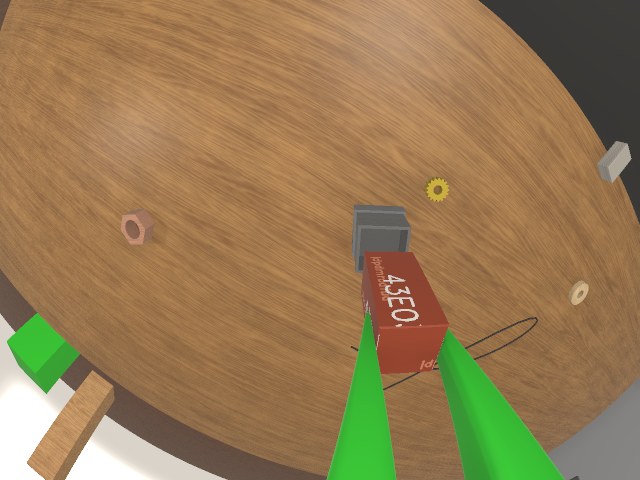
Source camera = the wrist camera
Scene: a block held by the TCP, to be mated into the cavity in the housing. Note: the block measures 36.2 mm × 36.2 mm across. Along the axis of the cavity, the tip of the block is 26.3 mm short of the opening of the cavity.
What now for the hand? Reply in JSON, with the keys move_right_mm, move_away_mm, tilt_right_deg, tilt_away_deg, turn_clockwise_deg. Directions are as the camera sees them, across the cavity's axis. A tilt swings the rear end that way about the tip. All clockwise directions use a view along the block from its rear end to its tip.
{"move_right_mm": 1.6, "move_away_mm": -5.2, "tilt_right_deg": -2, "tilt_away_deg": -1, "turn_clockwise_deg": 0}

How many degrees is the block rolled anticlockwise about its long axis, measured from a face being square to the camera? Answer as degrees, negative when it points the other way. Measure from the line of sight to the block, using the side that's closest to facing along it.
-21

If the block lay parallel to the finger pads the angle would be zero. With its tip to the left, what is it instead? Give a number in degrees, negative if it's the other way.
-2
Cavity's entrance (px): (382, 250)
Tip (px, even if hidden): (386, 272)
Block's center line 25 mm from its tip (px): (391, 290)
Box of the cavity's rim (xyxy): [358, 228, 408, 271]
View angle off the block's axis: 32°
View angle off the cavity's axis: 27°
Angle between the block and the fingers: 5°
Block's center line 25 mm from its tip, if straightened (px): (390, 290)
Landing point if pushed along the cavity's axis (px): (382, 256)
